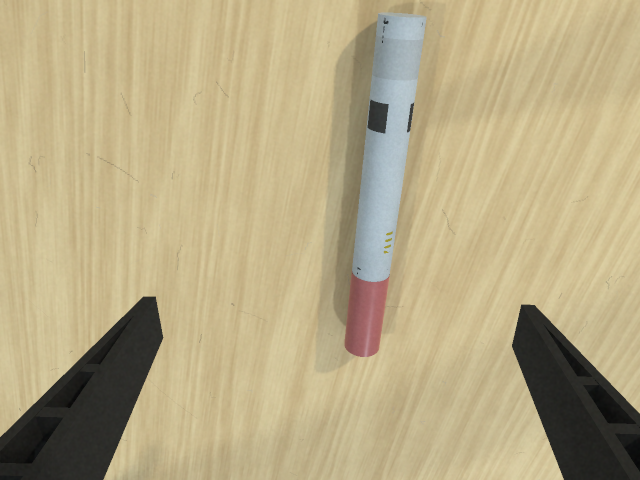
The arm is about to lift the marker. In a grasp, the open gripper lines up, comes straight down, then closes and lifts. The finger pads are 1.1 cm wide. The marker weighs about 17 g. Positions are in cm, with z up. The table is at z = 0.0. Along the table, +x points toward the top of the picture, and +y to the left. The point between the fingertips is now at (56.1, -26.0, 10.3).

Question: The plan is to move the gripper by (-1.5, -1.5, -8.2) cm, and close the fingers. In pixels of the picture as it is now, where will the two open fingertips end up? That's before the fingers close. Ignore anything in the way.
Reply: (273, 219) and (482, 222)

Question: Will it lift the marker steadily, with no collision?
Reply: No.

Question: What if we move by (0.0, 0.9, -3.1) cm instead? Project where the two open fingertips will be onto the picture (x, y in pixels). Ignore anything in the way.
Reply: (163, 248) and (448, 253)

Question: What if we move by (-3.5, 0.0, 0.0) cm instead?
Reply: (180, 430) and (490, 439)

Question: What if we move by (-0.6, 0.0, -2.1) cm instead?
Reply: (188, 287) and (487, 293)

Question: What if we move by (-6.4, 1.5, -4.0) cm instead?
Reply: (179, 395) and (402, 401)

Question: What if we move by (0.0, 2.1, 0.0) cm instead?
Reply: (65, 315) and (417, 323)

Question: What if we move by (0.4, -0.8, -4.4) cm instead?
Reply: (230, 216) and (499, 220)
